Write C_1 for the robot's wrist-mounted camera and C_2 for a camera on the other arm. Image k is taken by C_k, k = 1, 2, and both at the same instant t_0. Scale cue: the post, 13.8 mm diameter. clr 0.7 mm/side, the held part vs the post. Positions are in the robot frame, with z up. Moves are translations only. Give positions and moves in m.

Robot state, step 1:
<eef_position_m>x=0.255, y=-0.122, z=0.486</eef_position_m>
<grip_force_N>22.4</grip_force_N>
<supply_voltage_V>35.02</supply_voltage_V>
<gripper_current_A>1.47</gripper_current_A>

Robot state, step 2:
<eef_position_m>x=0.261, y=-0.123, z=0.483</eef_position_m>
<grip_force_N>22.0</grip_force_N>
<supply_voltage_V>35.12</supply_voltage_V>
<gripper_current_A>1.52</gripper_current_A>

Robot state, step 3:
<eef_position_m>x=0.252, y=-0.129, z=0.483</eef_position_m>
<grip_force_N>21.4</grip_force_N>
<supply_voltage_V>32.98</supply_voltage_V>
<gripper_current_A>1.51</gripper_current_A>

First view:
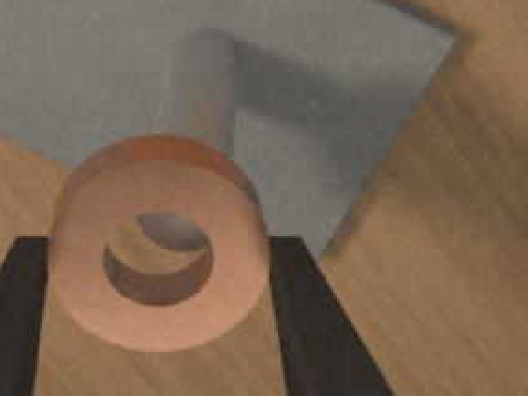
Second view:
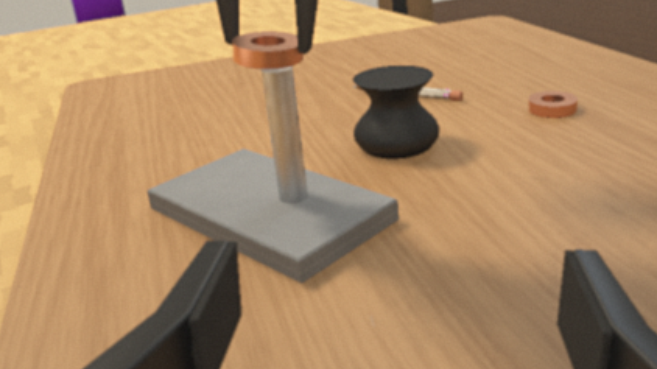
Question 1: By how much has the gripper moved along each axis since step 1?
x=-0.003, y=-0.007, z=-0.003

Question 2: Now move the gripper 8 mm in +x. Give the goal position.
x=0.260, y=-0.129, z=0.483

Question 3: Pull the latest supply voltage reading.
32.98 V

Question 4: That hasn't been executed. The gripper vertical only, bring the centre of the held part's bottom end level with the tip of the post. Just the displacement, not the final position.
x=0.000, y=0.000, z=-0.005
